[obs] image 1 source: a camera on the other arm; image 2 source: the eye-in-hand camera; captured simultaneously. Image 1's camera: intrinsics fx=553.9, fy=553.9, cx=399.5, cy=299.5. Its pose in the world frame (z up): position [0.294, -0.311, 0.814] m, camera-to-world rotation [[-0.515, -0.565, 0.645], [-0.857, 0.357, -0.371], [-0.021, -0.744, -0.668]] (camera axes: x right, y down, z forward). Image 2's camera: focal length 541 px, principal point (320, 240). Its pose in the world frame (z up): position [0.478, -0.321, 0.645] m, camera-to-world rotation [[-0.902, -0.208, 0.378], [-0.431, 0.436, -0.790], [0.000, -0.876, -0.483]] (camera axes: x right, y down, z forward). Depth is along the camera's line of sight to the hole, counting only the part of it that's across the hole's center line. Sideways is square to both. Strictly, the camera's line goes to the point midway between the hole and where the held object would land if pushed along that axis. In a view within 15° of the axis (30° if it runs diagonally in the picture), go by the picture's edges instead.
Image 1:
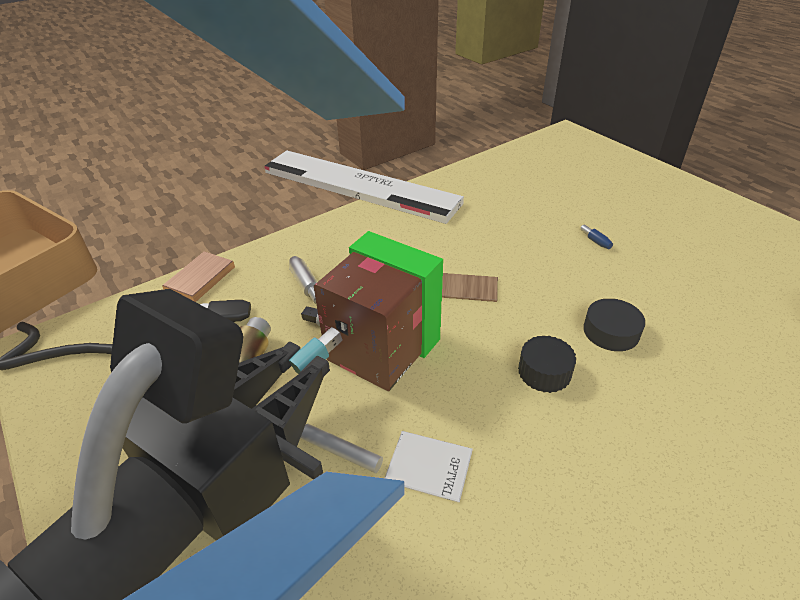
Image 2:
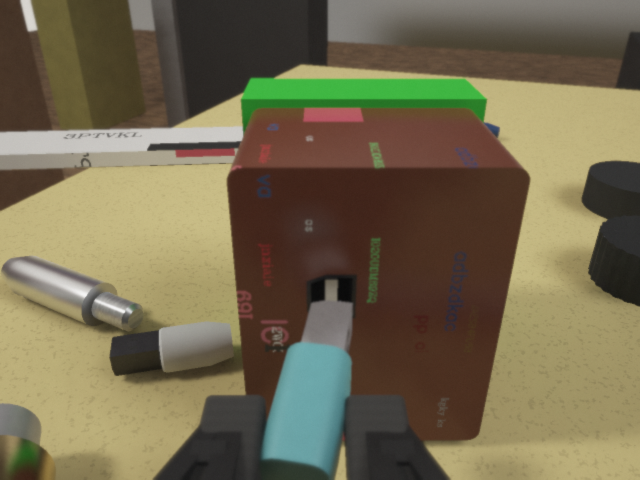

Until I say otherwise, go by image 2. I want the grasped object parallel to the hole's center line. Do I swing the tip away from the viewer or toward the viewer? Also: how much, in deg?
11 deg away
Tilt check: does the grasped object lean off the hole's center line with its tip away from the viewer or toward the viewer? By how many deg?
11 deg toward
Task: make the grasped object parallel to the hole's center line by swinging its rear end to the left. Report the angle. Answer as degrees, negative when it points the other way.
-11
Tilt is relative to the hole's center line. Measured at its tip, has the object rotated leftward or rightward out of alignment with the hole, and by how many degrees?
Rightward, 11°
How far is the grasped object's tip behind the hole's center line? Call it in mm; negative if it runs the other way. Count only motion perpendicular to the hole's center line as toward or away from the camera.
+0.9
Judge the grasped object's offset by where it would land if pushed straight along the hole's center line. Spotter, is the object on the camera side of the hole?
No
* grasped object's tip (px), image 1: (337, 333)
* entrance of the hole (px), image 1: (341, 327)
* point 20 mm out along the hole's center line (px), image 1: (319, 348)
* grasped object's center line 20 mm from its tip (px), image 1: (311, 355)
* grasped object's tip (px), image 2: (332, 315)
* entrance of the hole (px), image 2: (331, 296)
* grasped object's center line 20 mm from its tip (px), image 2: (310, 412)
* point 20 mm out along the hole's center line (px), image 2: (333, 371)
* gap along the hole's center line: 4.5 mm
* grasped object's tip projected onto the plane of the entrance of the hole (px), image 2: (331, 300)
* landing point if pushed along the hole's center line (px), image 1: (341, 328)
